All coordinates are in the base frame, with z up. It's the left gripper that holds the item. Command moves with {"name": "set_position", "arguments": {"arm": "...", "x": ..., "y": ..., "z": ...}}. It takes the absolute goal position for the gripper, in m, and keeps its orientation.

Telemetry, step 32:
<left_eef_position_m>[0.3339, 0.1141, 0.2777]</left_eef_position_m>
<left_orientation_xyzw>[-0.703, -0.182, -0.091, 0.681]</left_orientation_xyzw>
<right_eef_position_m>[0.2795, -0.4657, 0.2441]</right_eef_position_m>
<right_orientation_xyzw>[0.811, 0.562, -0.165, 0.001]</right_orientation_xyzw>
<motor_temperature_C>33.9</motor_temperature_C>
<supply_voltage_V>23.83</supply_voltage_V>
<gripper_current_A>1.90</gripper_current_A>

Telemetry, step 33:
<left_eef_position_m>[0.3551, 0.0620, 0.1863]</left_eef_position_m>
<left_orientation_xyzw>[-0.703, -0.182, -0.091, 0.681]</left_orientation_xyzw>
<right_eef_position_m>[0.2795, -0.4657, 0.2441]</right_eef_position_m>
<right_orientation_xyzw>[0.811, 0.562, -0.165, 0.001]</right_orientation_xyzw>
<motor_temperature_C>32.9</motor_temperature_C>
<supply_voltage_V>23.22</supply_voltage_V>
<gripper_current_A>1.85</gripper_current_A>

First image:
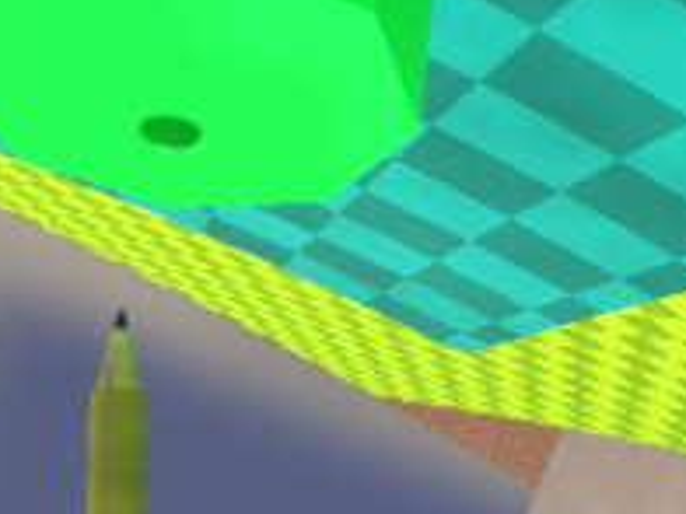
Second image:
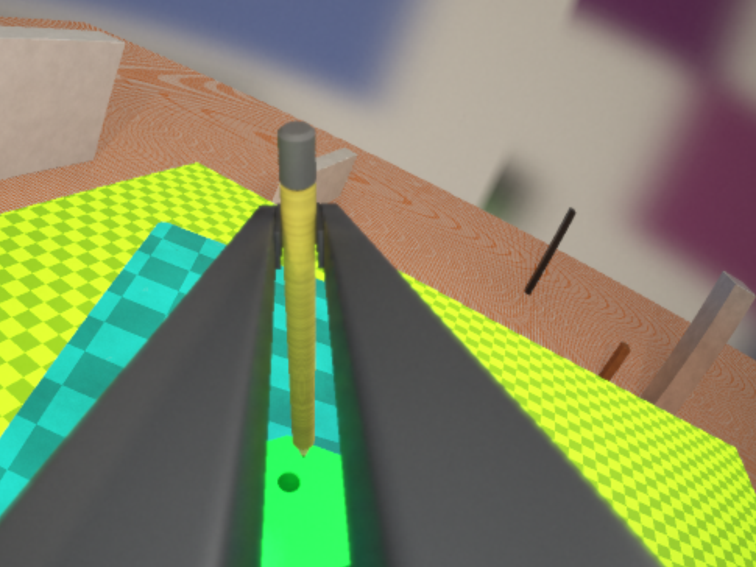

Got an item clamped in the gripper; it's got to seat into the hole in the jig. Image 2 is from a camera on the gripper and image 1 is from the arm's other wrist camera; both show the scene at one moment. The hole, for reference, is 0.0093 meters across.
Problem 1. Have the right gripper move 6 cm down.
{"name": "set_position", "arguments": {"arm": "right", "x": 0.2795, "y": -0.4657, "z": 0.1841}}

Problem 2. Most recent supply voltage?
23.22 V
